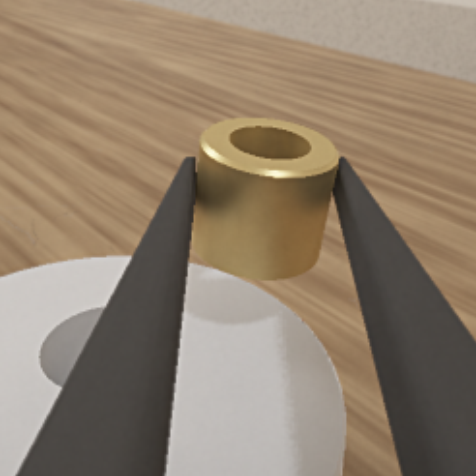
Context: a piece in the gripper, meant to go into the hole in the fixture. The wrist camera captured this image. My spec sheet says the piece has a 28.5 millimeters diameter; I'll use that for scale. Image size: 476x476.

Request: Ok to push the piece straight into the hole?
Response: Not yet. Tilt the piece's upper end 6° to the left, pivoting on its bottom. Move the piece 33 mm to the left and 9 mm toward the viewer. Then push it straight in.
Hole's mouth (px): (108, 345)
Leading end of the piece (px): (255, 242)
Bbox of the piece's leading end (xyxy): [190, 210, 319, 280]
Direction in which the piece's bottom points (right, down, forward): [-0.10, 0.88, 0.46]
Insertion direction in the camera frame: [0.01, 0.89, 0.45]
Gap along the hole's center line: 19 mm
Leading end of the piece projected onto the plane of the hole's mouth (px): (254, 310)
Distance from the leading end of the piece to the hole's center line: 34 mm
